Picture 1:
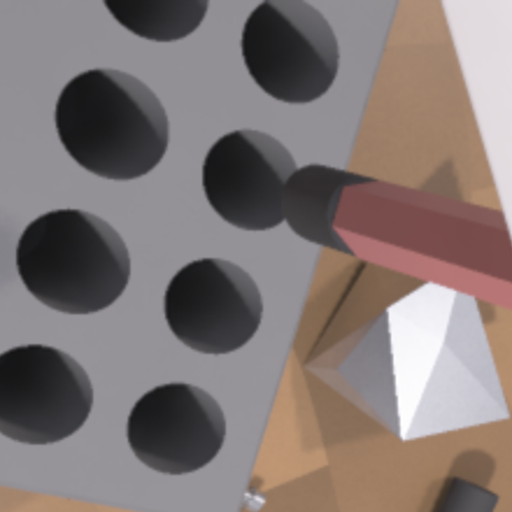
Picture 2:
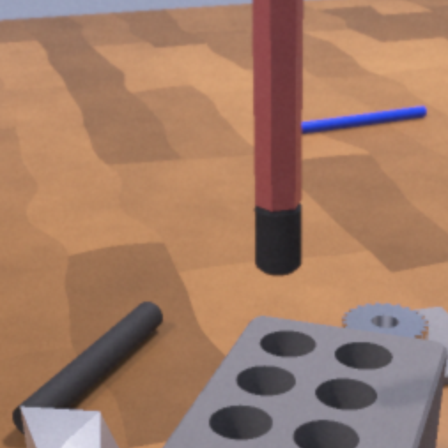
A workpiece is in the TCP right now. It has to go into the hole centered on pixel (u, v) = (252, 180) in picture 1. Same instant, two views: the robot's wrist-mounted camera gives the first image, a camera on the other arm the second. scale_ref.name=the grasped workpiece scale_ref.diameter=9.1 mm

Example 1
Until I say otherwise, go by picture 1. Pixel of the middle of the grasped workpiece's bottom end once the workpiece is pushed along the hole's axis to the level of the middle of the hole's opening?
(199, 161)

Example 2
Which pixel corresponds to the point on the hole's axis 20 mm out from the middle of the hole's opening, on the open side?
(311, 202)

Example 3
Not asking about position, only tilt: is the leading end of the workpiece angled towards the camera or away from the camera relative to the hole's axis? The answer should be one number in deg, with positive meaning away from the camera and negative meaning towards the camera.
-1

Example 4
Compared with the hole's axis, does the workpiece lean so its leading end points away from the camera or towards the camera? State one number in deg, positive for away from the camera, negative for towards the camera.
-1

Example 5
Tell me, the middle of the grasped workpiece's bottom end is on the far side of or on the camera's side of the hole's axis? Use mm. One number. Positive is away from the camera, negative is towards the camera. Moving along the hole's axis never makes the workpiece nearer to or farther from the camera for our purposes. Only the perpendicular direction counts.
-7.5

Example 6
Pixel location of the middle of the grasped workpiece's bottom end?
(314, 202)

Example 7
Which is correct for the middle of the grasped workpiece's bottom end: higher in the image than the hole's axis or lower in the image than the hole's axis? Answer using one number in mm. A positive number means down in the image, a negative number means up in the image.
-0.1

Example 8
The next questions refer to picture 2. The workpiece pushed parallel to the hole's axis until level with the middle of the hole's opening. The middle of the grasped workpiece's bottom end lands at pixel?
(274, 427)

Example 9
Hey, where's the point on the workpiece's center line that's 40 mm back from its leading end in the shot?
(277, 65)

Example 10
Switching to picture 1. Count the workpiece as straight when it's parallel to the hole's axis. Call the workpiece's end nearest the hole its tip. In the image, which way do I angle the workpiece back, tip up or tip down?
Tip up

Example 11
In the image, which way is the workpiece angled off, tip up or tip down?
Tip down

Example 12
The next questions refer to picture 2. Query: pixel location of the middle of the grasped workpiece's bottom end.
(278, 268)

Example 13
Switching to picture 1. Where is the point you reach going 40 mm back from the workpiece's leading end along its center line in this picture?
(492, 255)

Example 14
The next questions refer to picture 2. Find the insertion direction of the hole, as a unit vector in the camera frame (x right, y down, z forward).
[0.02, 0.87, 0.49]

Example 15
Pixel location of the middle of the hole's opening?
(240, 422)

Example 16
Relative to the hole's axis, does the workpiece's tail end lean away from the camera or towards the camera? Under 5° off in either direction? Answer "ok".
ok
